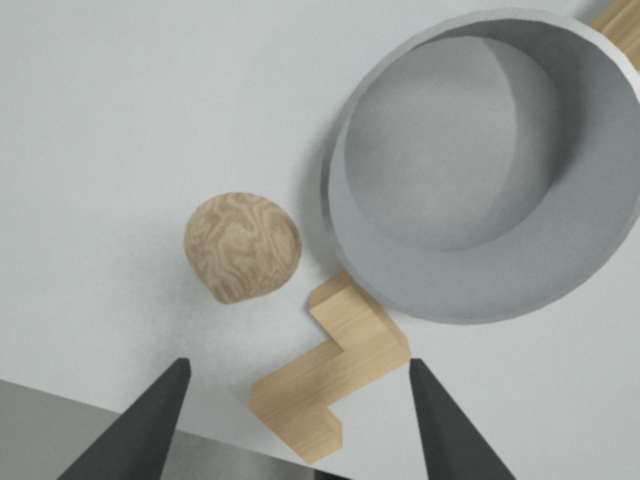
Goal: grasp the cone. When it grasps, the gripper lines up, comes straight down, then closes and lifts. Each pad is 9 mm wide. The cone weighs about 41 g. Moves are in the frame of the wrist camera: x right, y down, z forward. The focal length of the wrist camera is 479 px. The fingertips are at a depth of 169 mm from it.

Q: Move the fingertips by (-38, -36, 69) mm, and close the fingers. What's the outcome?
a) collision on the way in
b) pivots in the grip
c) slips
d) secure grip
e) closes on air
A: c
